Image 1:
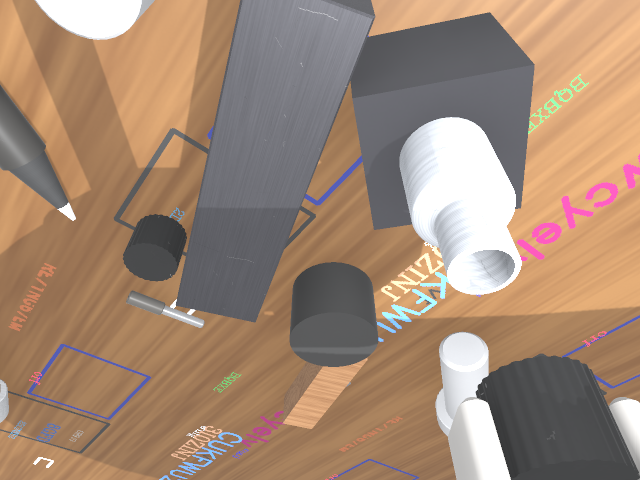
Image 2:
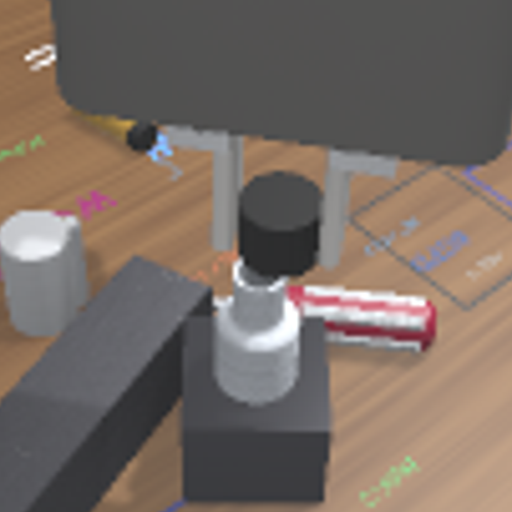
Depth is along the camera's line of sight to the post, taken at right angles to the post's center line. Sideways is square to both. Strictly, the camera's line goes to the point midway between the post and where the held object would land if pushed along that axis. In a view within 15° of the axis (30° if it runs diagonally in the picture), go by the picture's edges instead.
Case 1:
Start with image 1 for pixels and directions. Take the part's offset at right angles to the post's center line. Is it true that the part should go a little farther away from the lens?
No
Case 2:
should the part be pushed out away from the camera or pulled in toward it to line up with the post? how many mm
pulled in toward the camera, 13.0 mm
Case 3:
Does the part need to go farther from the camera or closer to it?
Closer to the camera, by 13.0 mm.
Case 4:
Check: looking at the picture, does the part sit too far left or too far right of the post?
Too far right
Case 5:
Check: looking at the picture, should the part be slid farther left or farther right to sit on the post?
Farther left
